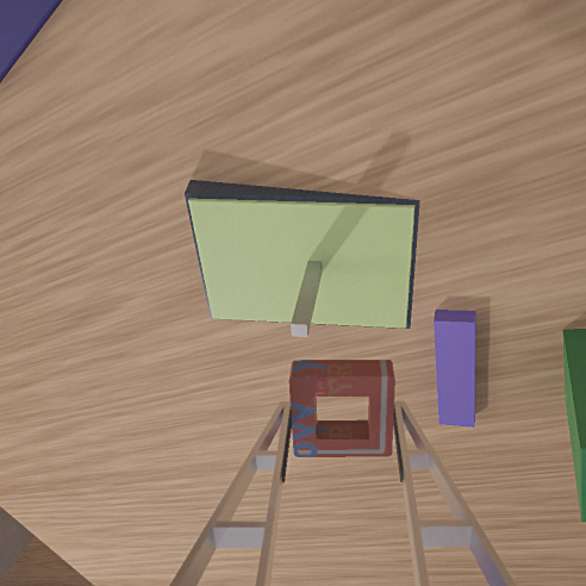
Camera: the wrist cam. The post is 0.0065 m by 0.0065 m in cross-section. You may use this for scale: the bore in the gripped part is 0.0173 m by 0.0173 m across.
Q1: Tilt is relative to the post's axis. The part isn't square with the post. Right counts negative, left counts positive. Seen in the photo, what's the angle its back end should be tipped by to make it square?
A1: 4°
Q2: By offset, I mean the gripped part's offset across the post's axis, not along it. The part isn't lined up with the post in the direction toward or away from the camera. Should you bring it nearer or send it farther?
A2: Farther
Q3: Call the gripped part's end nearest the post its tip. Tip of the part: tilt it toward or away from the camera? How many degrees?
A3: Toward, 10°
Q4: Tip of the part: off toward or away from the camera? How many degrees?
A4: Away, 10°
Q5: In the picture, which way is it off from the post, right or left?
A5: right
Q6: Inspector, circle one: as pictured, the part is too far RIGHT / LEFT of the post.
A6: Right
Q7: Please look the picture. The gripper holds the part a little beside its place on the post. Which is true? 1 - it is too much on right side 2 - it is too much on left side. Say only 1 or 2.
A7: 1
